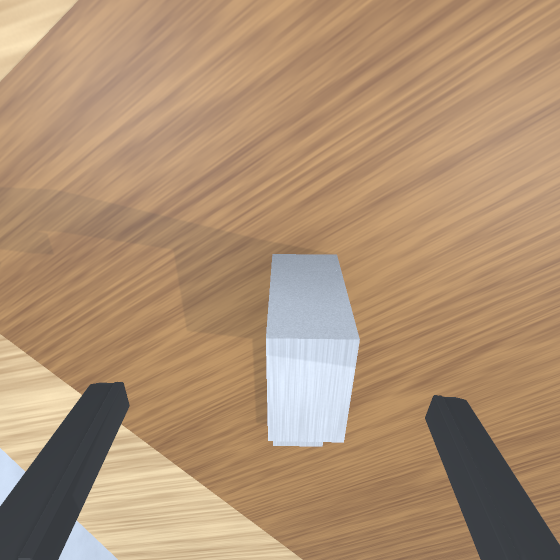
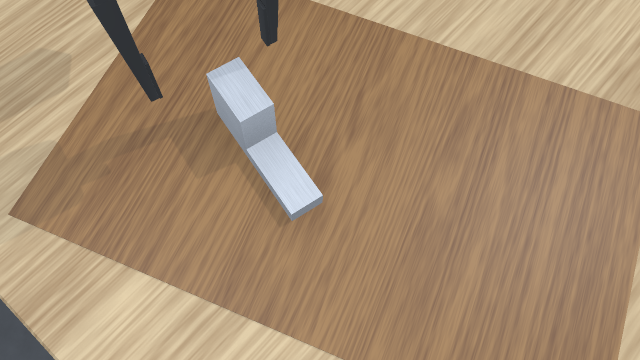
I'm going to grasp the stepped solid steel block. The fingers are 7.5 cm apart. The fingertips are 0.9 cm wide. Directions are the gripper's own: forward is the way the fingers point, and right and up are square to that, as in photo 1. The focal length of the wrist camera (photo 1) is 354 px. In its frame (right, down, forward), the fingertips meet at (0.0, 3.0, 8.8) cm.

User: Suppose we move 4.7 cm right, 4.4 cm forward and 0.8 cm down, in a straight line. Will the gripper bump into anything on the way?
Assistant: Yes
